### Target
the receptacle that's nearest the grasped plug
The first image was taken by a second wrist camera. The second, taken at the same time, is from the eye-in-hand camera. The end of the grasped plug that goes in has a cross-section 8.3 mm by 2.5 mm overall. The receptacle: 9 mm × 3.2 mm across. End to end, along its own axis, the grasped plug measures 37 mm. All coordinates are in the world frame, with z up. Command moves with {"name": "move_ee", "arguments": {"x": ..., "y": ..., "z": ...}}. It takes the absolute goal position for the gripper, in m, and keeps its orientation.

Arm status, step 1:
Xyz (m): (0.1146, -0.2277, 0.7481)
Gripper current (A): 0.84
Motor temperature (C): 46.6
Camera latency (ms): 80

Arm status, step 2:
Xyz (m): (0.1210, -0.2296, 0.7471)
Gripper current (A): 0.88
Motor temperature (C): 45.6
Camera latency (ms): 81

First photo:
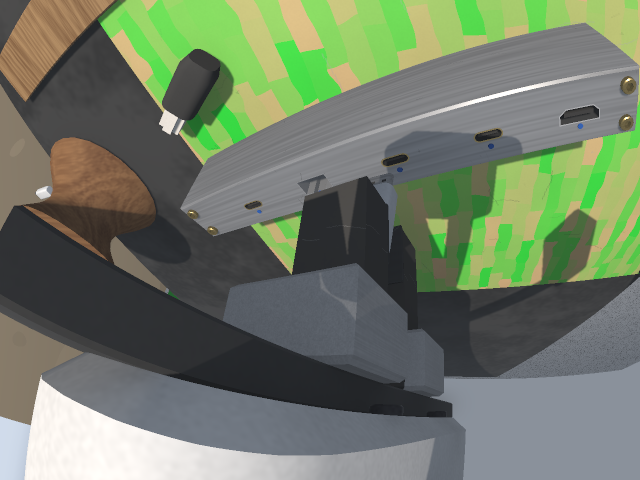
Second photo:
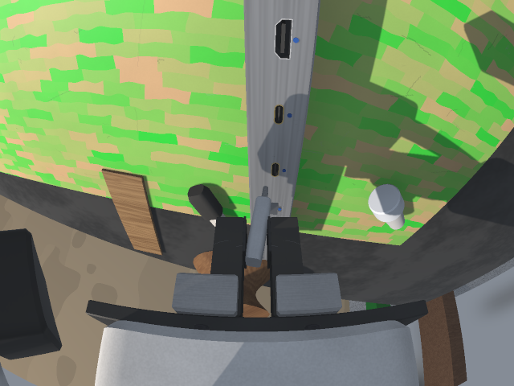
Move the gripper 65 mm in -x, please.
{"name": "move_ee", "arguments": {"x": 0.0560, "y": -0.2296, "z": 0.7471}}

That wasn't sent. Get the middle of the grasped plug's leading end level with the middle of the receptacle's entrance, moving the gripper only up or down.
{"name": "move_ee", "arguments": {"x": 0.1210, "y": -0.2296, "z": 0.7354}}

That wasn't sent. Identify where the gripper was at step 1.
(0.1146, -0.2277, 0.7481)
